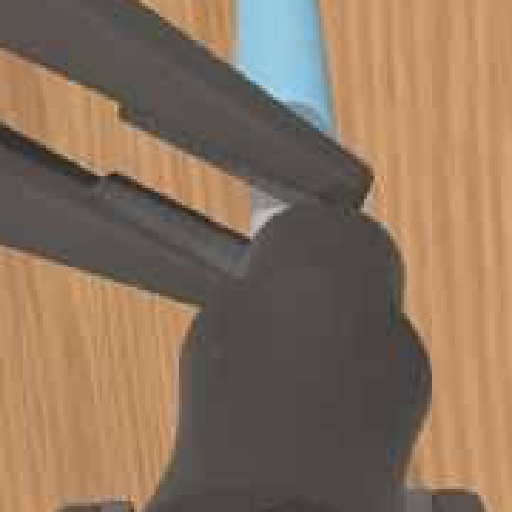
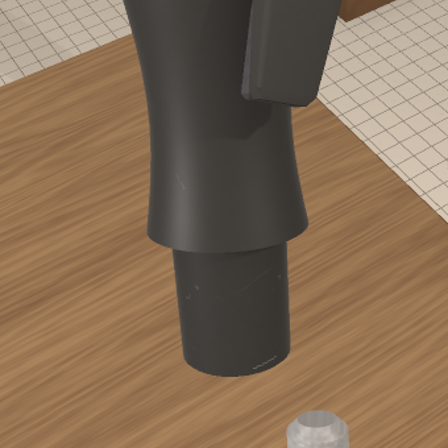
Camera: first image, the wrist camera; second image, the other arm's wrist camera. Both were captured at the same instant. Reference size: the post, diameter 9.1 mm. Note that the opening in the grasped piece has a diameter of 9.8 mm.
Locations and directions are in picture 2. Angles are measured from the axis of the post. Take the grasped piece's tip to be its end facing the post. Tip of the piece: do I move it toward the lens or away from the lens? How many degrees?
Toward the lens, 8°

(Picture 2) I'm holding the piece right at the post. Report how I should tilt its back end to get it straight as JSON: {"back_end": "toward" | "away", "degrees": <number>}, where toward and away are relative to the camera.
{"back_end": "away", "degrees": 8}

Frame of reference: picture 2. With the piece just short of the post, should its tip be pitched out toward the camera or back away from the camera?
Out toward the camera

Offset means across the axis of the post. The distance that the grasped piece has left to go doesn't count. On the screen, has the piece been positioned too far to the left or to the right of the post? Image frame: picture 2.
It has been positioned too far to the left.

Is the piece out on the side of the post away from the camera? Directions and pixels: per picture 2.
No
